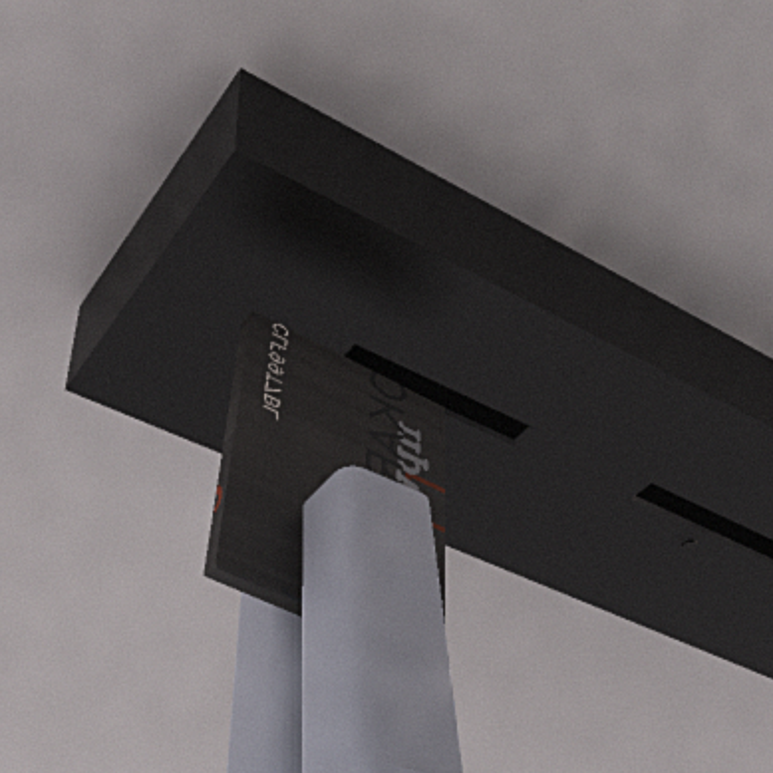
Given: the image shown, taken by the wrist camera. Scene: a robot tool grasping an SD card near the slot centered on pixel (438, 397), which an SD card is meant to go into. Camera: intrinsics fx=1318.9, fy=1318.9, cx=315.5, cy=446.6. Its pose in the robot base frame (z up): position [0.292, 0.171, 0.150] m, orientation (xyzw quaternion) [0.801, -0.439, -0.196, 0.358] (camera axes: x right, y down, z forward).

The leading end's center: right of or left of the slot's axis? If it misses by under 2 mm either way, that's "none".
left
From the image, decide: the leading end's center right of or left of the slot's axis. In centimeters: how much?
left, 0.98 cm
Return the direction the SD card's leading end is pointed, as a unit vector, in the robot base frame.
[0.04, -0.05, -1.00]
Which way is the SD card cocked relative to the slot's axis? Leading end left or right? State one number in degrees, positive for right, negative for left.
4
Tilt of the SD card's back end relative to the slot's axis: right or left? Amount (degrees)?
left, 4°
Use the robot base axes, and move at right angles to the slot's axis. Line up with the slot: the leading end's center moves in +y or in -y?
-y
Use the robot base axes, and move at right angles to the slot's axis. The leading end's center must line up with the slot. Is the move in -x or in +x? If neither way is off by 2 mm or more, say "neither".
-x
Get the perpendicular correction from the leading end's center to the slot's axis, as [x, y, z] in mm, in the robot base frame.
[-4.9, -16.0, 0.0]
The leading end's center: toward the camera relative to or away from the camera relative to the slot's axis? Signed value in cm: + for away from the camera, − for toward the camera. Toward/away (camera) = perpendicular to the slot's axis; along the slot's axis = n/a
-1.36
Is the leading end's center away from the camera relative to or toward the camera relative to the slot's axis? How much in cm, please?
toward, 1.36 cm
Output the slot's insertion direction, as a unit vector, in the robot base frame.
[0.00, 0.00, -1.00]
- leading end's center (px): (346, 365)
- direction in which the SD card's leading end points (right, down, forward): [0.07, -0.75, 0.66]
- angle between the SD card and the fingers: 4°
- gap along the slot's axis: 0.77 cm
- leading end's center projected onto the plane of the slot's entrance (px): (345, 314)
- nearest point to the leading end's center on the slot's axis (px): (442, 446)
